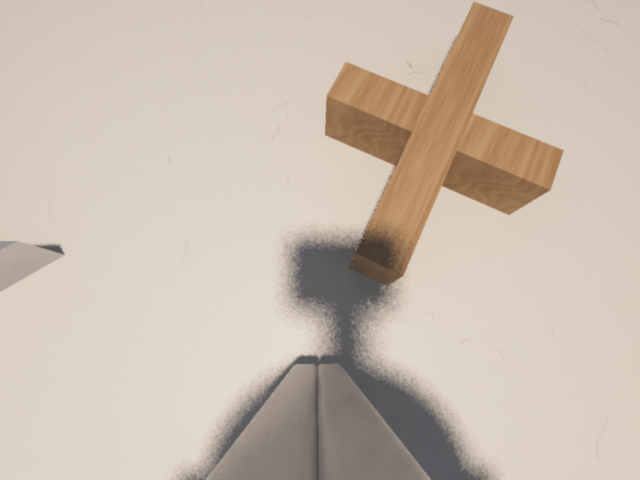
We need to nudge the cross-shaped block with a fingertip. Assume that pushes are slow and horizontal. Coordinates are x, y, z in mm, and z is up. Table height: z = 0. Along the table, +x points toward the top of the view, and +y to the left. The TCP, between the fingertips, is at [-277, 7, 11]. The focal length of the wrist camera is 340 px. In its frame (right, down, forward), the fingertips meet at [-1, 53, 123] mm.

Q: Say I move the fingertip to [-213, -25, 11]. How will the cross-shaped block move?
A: It slides along with almost no turn.

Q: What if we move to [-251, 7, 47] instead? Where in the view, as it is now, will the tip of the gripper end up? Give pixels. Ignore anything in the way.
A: [317, 304]

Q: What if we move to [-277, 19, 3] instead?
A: [287, 382]
